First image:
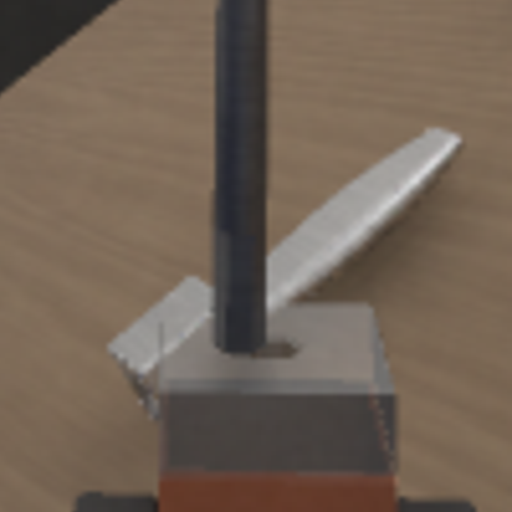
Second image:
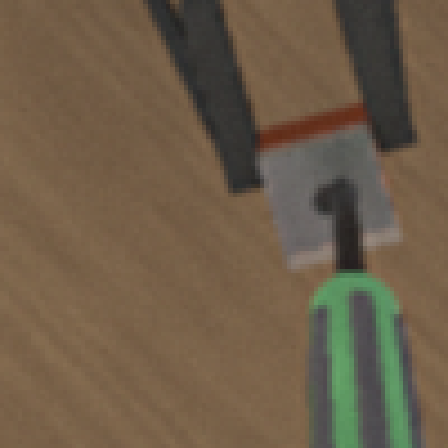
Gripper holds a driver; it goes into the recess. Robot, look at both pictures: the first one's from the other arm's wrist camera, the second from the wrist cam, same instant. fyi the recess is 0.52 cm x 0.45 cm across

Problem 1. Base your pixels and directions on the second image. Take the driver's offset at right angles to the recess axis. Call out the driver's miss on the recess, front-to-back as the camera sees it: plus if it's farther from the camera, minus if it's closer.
-2 mm
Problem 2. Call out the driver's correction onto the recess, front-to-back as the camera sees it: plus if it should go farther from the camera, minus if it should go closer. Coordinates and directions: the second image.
+2 mm
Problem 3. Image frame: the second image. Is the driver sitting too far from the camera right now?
No
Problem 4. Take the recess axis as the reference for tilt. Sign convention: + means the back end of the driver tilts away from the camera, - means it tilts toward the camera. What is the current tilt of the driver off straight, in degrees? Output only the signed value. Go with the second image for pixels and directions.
+5
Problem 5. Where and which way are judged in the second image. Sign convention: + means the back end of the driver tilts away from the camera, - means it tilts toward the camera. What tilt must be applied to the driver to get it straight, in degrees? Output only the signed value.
-5
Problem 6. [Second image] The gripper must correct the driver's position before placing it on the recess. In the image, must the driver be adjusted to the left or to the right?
To the left
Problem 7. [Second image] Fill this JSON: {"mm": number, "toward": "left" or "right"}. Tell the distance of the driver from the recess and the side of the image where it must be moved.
{"mm": 3, "toward": "left"}
